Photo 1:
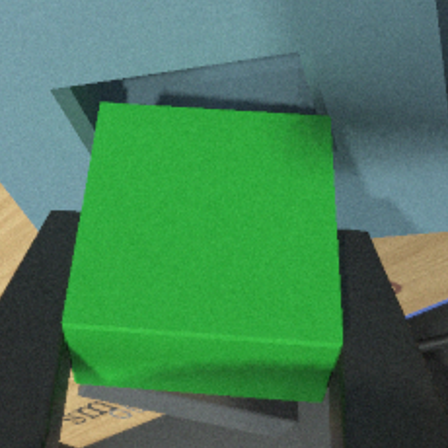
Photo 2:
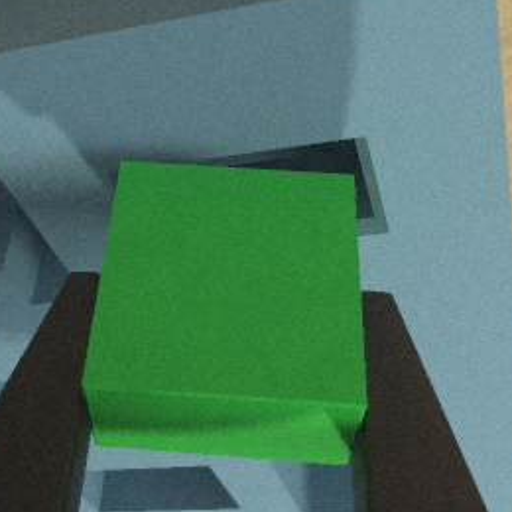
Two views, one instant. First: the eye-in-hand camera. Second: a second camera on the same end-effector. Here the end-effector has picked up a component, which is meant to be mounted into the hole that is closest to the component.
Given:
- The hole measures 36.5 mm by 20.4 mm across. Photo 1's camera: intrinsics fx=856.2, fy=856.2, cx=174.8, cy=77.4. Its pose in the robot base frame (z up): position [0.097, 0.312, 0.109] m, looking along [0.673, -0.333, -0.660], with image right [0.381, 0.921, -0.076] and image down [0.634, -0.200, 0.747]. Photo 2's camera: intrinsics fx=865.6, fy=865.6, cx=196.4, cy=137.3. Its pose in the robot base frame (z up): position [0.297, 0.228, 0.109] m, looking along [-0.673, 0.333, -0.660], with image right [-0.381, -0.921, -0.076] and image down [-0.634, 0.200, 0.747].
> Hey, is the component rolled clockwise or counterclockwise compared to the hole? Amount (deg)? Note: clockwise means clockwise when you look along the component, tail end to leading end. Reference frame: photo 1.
Clockwise, 17.5 deg
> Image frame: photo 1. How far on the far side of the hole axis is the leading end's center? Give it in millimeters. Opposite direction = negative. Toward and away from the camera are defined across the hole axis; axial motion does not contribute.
2.8
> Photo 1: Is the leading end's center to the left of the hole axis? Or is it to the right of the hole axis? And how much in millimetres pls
Right, 2.7 mm
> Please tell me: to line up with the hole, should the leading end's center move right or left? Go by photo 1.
Left
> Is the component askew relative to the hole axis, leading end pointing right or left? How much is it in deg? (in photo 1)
0.0 deg
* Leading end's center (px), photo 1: [212, 144]
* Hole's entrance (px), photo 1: [197, 121]
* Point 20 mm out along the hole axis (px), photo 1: [188, 230]
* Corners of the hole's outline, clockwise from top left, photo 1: [66, 95], [298, 61], [323, 145], [111, 171]
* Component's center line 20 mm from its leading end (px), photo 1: [205, 255]
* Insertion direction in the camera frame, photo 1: [0.08, -0.75, 0.66]
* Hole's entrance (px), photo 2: [251, 203]
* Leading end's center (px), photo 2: [234, 203]
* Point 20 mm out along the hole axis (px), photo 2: [246, 313]
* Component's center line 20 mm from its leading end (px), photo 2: [228, 315]
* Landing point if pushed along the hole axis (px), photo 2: [235, 191]
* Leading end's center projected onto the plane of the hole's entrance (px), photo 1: [213, 132]
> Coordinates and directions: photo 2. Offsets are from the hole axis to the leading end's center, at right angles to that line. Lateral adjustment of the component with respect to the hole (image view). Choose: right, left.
Right
